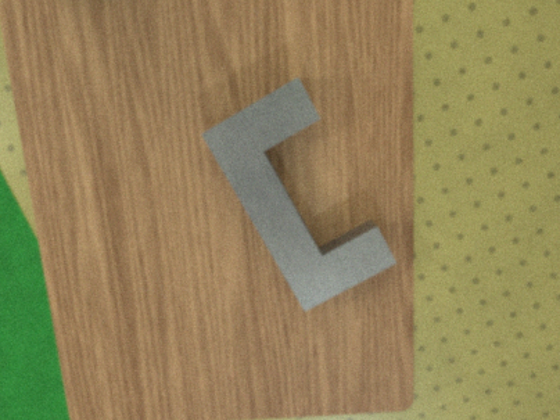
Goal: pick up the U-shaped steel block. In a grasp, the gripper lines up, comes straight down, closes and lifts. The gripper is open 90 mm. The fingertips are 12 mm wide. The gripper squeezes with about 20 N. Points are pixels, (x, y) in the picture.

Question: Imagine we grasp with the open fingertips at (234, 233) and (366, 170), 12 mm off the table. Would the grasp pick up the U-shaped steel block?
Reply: Yes
